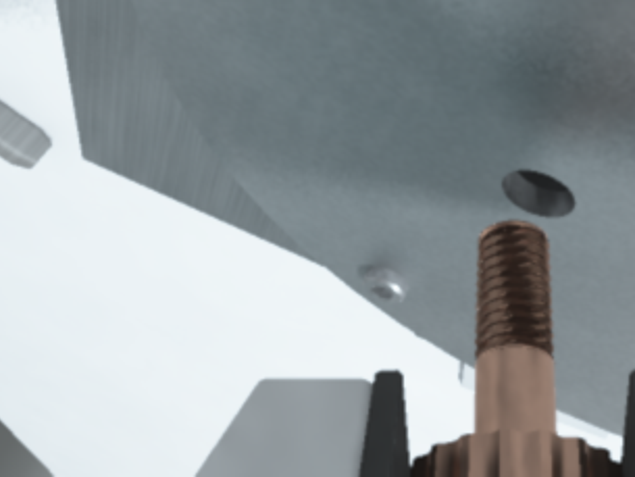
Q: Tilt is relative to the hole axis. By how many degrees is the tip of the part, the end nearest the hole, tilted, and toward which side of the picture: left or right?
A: 17° to the left

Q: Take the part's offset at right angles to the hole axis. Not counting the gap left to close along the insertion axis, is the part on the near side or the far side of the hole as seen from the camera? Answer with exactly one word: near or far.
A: near

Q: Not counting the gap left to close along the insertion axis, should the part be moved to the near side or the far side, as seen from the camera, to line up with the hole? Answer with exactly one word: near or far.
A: far

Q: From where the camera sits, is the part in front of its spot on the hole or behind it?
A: in front

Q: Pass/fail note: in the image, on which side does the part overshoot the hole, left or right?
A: Left

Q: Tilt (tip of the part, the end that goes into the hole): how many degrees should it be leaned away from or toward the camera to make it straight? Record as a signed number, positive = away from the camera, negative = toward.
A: -6°

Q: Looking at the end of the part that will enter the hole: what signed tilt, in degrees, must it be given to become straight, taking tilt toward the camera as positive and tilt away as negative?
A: 6°
